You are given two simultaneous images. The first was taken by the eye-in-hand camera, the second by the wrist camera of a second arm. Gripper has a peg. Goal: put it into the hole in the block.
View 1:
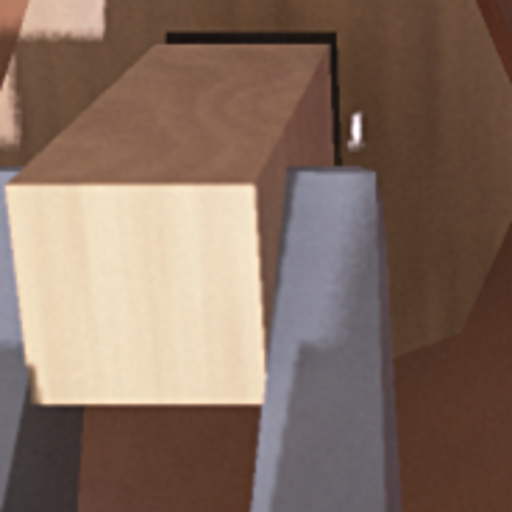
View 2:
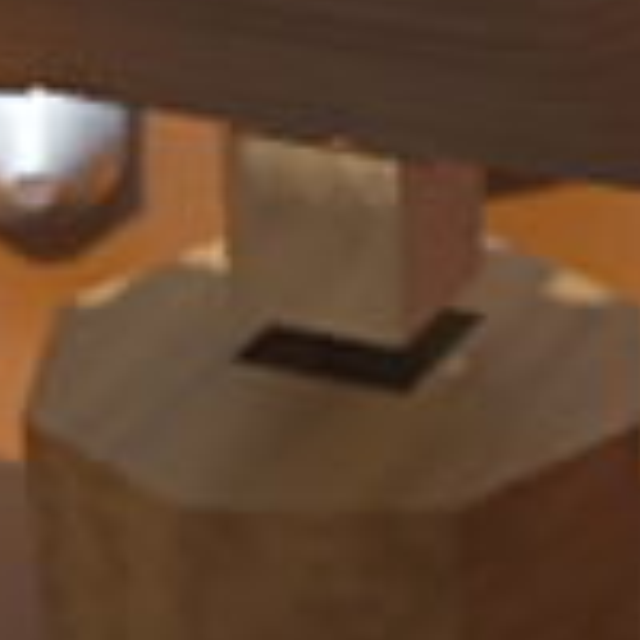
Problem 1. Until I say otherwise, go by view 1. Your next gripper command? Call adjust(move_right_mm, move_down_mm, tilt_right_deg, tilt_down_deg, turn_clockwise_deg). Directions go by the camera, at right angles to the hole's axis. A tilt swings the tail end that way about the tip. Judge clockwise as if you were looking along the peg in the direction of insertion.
adjust(0.0, 0.0, 0, 0, 0)
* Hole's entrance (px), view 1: (255, 113)
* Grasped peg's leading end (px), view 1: (247, 126)
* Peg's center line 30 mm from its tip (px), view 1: (173, 244)
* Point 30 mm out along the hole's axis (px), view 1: (186, 223)
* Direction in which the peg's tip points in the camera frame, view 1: [-0.01, -0.30, 0.96]
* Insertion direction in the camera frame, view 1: [-0.01, -0.30, 0.96]
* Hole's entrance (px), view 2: (358, 337)
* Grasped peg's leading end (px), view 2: (357, 291)
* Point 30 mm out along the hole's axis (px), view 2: (348, 16)
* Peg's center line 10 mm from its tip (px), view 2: (354, 186)
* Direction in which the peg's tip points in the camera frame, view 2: [0.02, 0.87, 0.49]
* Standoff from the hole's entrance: 4.4 mm
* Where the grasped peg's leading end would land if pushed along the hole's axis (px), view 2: (358, 337)
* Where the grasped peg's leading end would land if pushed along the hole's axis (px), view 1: (255, 113)
